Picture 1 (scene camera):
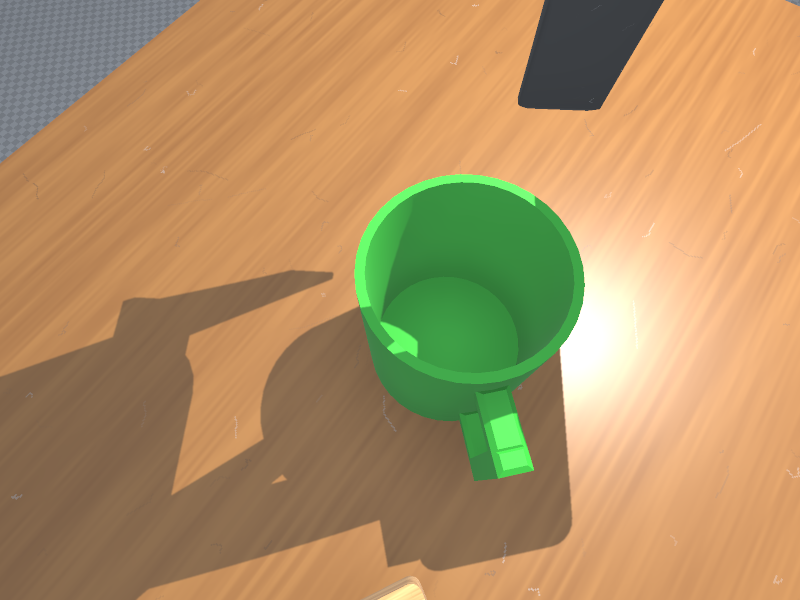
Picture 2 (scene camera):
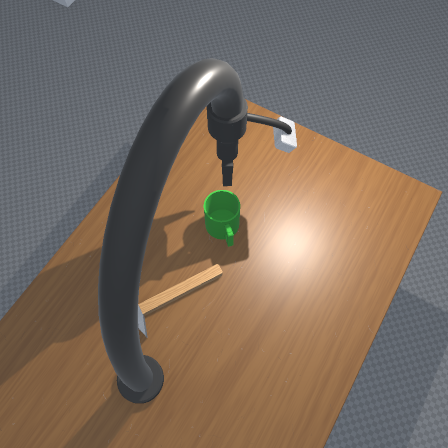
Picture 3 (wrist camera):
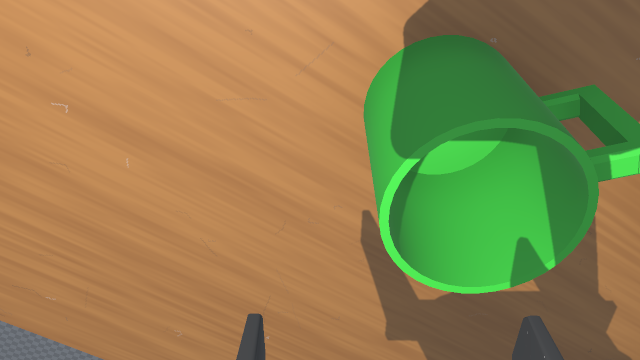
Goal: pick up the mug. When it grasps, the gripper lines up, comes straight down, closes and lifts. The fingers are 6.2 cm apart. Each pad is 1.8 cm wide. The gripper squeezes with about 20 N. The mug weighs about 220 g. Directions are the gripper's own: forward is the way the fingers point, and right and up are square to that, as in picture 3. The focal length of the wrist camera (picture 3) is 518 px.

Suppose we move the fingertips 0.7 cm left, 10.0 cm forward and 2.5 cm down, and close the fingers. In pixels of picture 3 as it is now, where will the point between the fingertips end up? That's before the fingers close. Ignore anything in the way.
(344, 193)

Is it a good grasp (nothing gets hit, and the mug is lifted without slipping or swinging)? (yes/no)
yes

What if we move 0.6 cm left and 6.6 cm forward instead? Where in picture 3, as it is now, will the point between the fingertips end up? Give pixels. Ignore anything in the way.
(354, 188)

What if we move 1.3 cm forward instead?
(385, 297)

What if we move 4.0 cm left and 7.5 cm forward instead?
(260, 173)

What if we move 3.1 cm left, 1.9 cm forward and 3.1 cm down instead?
(274, 354)
